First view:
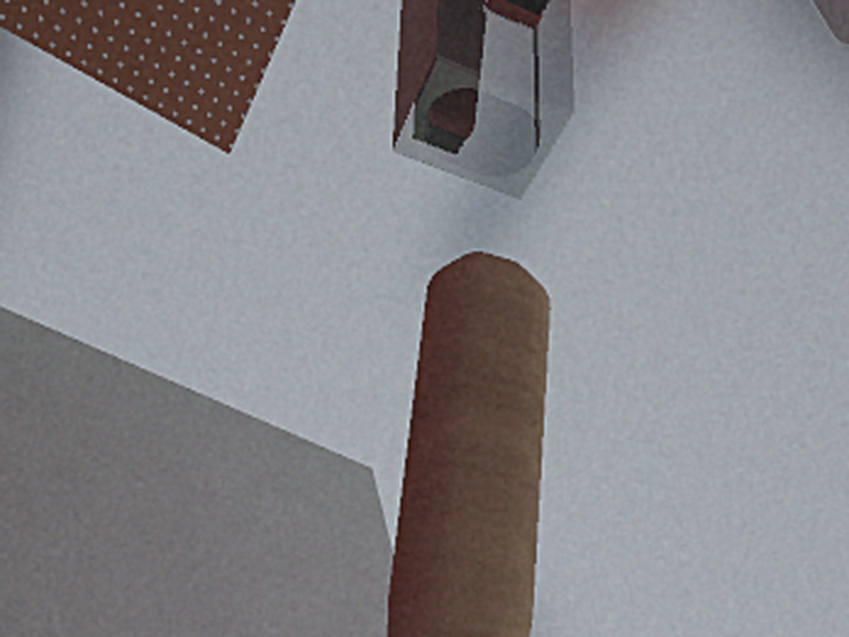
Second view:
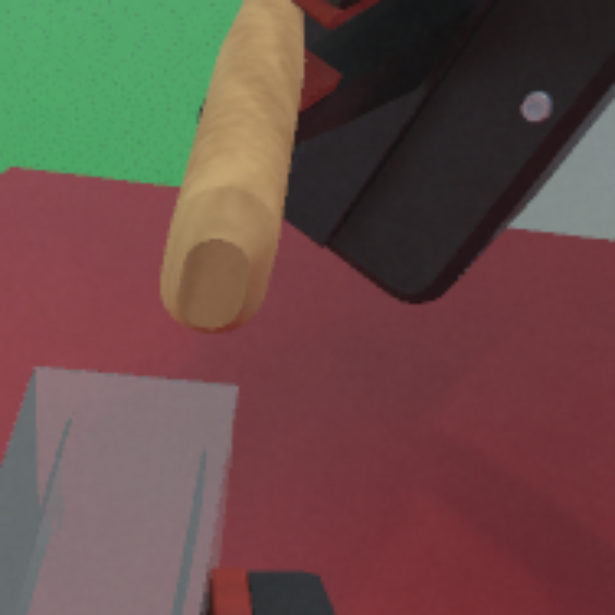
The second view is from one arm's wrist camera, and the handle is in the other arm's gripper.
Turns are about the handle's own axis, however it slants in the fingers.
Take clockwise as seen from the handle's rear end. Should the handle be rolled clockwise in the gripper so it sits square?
No
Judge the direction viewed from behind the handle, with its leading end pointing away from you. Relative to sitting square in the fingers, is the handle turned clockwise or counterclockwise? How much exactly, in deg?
Clockwise, 17°
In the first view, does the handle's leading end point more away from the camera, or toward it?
Away
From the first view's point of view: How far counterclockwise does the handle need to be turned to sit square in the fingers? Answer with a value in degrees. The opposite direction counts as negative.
17
